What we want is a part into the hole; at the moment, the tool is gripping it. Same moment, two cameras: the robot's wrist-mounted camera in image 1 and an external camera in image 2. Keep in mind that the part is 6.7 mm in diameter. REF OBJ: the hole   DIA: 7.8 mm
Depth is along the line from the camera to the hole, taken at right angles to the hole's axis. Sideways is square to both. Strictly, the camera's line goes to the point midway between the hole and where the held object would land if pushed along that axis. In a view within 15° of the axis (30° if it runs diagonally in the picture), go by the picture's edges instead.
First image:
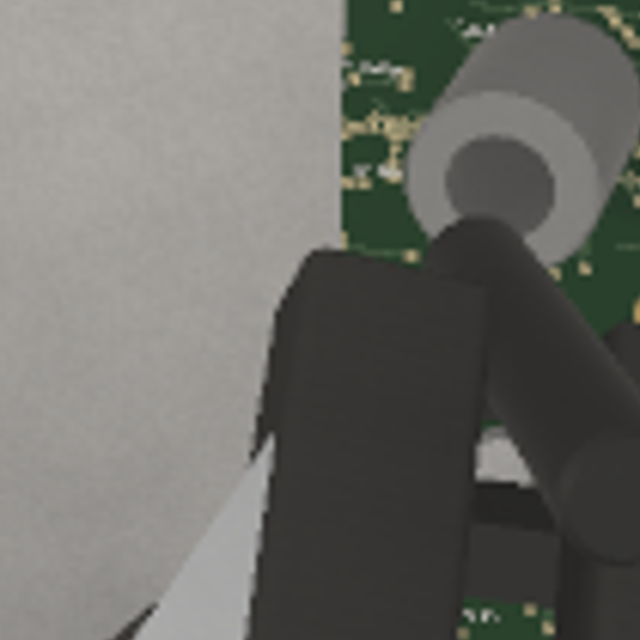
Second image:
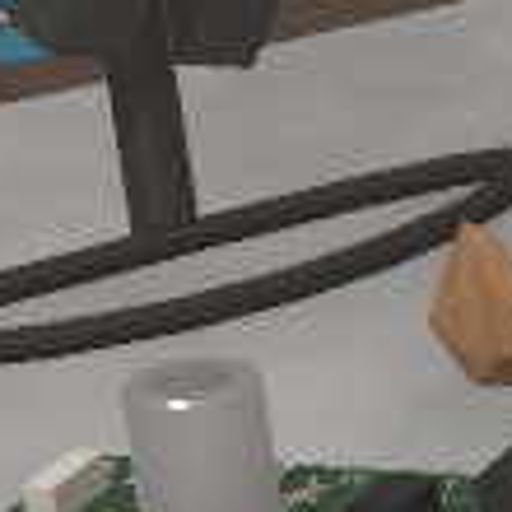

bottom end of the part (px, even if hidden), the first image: (475, 266)
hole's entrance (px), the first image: (500, 187)
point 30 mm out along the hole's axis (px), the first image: (363, 415)
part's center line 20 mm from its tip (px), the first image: (532, 353)
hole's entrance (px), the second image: (191, 379)
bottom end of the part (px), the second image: (166, 234)
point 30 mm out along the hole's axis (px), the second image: (148, 84)
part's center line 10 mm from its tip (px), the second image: (150, 134)
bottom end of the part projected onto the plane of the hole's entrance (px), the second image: (186, 371)
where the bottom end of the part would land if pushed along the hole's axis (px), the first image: (531, 169)
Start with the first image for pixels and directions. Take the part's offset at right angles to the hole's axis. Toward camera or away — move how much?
2 mm away from the camera.
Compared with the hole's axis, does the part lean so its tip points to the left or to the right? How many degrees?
15° left
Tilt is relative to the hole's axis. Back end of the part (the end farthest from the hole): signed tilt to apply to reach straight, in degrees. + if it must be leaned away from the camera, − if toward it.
24°
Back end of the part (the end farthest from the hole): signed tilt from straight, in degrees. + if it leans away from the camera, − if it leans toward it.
-24°
